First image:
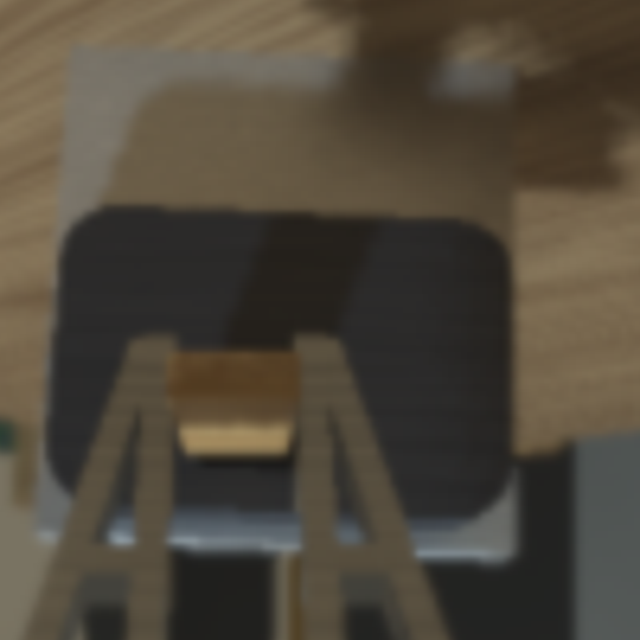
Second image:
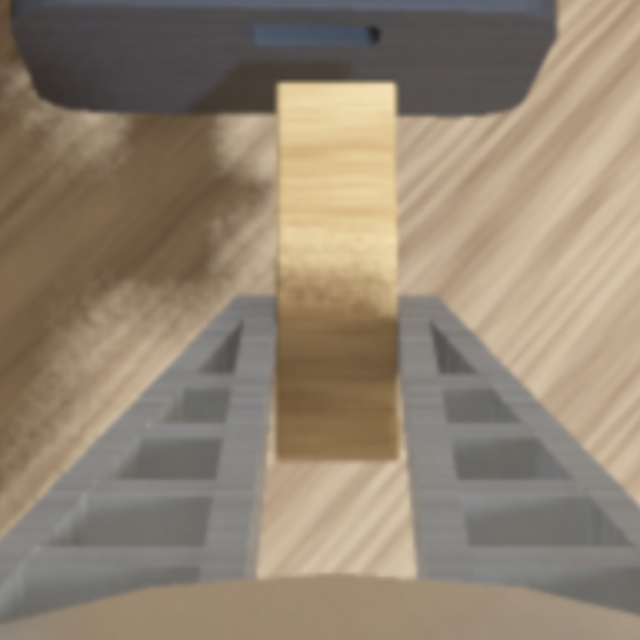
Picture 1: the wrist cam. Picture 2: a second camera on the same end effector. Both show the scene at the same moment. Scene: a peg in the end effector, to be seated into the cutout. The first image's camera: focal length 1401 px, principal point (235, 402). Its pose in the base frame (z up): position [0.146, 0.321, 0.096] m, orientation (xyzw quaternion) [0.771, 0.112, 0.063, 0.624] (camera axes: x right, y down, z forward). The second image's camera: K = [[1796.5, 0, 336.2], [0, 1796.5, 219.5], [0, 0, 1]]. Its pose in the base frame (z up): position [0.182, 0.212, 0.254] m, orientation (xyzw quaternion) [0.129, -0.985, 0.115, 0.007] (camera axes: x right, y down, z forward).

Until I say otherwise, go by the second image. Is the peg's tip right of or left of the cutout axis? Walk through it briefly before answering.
Leading end at (335, 91), cutout at (314, 35)
Gap along the axis ≈ 6.5 mm
Pushed straight in, it lands at (335, 36)
Its miss has a component of 21.5 px right
Scale that way ≈ 8.86 px/mm
Offset = 21.5 / 8.86 = 2.4 mm
Final answer: right

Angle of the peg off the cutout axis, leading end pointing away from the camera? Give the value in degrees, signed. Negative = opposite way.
4

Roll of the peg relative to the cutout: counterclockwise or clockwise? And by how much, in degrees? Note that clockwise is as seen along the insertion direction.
counterclockwise, 3 deg
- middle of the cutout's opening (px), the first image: (254, 443)
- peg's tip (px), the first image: (236, 432)
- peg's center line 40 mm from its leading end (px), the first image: (234, 378)
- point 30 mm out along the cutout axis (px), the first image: (258, 392)
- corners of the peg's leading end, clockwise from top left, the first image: (184, 412), (287, 412), (287, 451), (184, 451)
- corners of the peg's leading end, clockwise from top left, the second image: (276, 83), (394, 82), (393, 98), (278, 98)
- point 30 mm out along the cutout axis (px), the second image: (313, 297)
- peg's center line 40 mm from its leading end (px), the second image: (337, 445)
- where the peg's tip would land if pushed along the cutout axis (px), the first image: (236, 441)

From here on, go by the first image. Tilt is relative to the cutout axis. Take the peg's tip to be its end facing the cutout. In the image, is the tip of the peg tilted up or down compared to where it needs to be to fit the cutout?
up

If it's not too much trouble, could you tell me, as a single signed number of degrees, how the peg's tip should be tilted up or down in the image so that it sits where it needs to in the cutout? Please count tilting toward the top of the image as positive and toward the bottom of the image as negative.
-4°

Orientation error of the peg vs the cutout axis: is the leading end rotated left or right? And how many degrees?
0 deg
